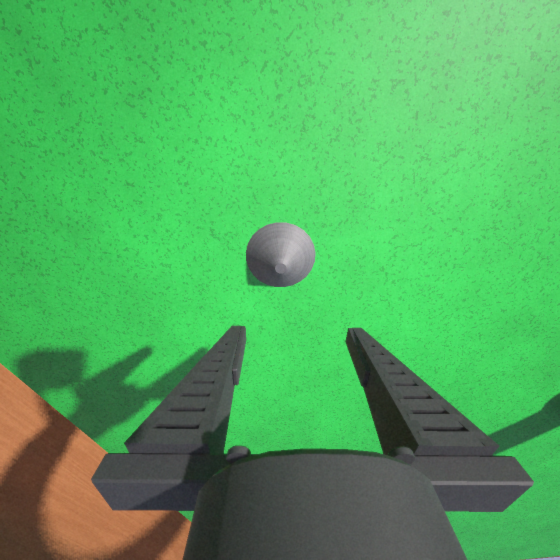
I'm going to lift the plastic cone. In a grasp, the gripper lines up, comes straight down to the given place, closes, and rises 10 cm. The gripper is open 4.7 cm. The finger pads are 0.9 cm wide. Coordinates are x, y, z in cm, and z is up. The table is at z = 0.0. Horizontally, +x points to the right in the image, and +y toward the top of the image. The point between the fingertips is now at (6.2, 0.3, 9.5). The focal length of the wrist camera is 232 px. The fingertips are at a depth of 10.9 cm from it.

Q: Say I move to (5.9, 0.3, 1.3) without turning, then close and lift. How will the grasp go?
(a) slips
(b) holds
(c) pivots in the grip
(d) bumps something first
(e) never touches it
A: a

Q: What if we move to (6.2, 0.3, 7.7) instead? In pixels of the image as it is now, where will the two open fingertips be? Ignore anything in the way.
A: (250, 310) and (337, 311)

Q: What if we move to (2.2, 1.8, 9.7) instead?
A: (149, 308) and (259, 310)

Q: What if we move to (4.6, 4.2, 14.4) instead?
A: (121, 346) and (354, 350)

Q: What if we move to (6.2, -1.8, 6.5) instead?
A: (254, 327) and (329, 328)
